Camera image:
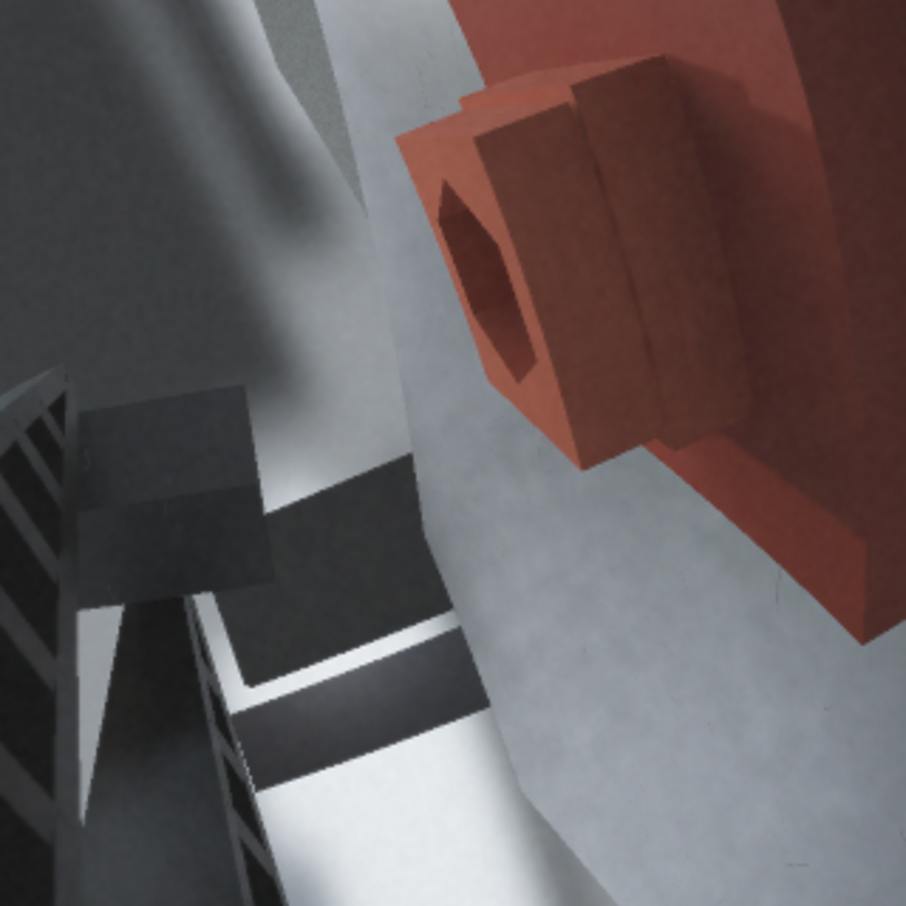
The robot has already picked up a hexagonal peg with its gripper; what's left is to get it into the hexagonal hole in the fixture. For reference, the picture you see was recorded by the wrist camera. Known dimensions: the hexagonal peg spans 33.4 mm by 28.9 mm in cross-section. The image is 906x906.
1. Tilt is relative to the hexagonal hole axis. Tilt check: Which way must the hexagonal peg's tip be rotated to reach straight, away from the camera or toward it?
The tip must be rotated 5° toward the camera.
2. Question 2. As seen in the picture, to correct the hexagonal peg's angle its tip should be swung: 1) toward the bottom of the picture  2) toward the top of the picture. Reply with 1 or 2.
2
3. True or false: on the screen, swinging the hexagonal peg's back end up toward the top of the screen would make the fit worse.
True
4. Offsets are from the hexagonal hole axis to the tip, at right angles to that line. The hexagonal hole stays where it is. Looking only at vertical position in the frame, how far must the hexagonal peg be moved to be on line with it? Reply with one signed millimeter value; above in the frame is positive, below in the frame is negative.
+14.2 mm
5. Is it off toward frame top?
No
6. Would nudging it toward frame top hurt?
No
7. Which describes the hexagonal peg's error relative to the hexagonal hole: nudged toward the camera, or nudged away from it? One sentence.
It's nudged away from the camera.
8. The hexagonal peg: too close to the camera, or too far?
Too far
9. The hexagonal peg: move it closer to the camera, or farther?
Closer
